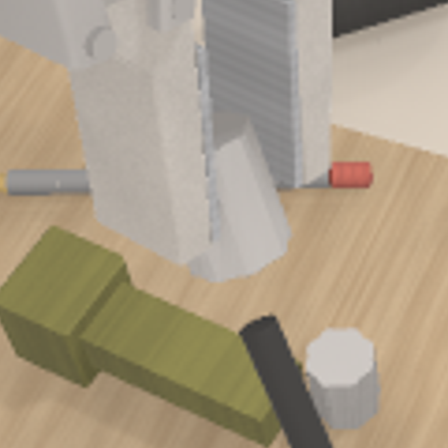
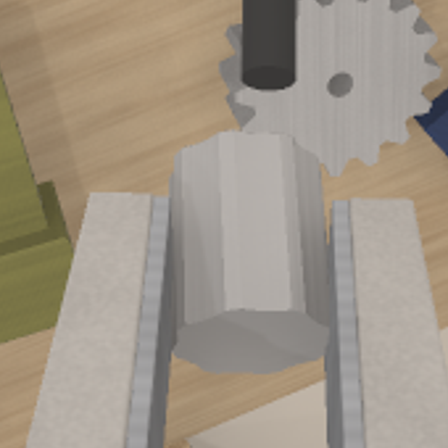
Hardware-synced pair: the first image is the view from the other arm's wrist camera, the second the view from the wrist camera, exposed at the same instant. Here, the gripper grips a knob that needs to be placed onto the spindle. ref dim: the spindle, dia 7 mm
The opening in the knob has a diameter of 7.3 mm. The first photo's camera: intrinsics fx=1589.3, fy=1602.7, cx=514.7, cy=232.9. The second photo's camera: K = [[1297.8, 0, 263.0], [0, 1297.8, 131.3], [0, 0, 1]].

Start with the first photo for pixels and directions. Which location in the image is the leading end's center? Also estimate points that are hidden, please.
[242, 254]
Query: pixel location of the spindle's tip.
[257, 325]
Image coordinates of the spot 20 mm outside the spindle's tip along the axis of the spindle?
[212, 223]
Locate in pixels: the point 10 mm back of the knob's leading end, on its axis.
[222, 204]
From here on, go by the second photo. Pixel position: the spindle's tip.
[268, 78]
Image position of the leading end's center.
[243, 169]
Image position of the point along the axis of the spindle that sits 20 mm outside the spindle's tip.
[267, 228]
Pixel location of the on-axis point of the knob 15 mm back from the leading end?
[249, 279]
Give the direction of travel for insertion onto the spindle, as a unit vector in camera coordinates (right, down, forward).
[0.01, -0.91, 0.41]
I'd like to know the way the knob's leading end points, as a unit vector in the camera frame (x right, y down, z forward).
[-0.05, -0.84, 0.54]
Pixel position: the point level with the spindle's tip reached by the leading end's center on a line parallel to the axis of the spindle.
[245, 78]
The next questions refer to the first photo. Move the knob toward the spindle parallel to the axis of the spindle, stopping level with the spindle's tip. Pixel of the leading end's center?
[269, 316]
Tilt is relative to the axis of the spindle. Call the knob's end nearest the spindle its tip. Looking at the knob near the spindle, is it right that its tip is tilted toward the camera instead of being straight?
No
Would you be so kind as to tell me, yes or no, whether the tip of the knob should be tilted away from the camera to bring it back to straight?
No
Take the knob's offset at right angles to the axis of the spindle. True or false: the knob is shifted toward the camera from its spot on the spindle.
False
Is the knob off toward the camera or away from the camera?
away from the camera
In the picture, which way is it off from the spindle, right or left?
right
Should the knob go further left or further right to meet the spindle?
left
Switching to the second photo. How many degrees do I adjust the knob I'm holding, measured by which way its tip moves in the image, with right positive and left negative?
4°
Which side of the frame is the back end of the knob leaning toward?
Right
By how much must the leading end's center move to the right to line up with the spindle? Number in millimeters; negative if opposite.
2.9
